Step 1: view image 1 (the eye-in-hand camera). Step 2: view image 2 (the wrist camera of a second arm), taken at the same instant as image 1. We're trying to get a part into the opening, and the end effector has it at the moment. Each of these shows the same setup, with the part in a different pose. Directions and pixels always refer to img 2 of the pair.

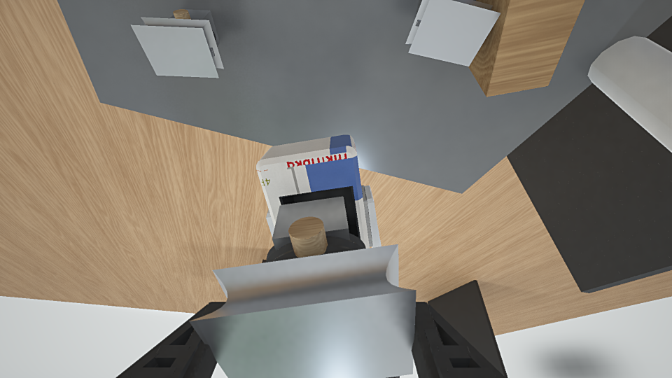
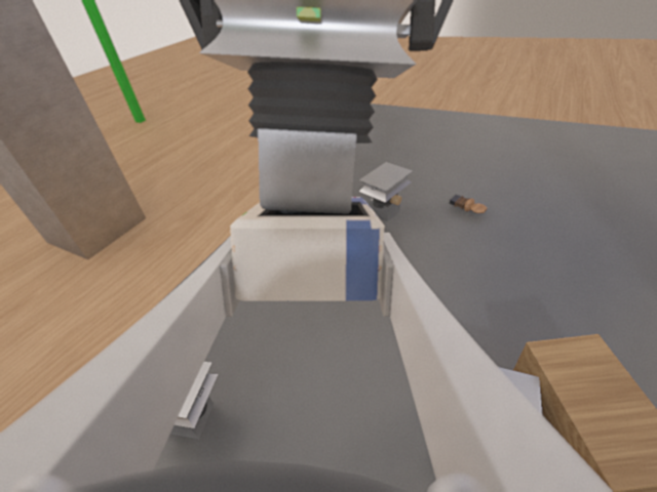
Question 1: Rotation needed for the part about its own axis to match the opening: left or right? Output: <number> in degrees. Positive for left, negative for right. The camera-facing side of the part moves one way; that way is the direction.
-2
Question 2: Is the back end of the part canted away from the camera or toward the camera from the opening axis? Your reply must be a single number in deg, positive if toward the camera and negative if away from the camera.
6
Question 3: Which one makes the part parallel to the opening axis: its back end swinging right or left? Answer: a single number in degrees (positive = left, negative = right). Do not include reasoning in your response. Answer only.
3
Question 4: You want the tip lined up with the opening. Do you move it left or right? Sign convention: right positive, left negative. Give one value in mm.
2.4
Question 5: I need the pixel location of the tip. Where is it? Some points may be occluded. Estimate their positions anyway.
(308, 201)
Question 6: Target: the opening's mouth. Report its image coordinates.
(315, 208)
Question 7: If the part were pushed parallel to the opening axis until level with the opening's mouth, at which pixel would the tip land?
(308, 207)
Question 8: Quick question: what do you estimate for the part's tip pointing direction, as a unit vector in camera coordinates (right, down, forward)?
[-0.05, 0.94, 0.35]

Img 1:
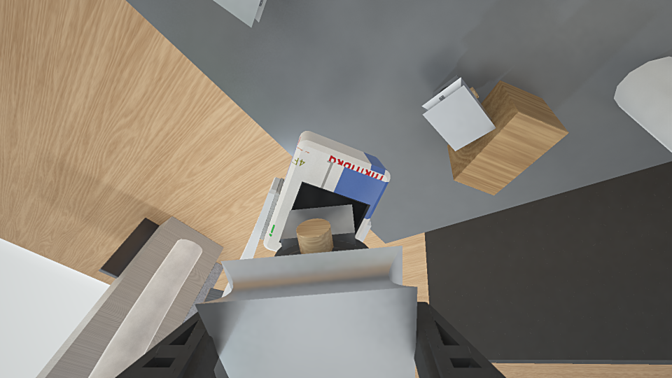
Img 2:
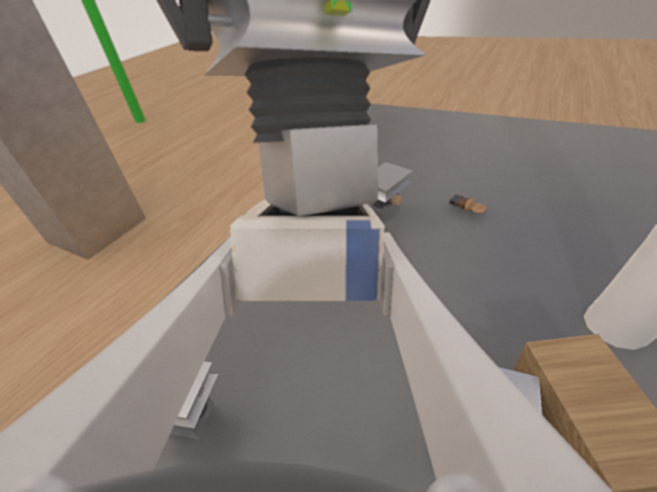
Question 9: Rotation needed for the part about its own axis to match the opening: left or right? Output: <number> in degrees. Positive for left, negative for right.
29
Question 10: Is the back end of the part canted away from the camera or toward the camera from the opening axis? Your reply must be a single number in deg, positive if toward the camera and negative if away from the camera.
3
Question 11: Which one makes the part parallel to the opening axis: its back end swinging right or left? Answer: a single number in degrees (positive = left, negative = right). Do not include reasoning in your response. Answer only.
-4
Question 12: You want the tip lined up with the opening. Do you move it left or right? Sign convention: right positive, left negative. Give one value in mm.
-1.4
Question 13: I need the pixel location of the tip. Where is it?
(319, 202)
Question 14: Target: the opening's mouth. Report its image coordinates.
(315, 208)
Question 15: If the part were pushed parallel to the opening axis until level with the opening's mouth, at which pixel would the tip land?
(319, 209)
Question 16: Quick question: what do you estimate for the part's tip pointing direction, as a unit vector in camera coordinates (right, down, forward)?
[0.06, 0.95, 0.31]
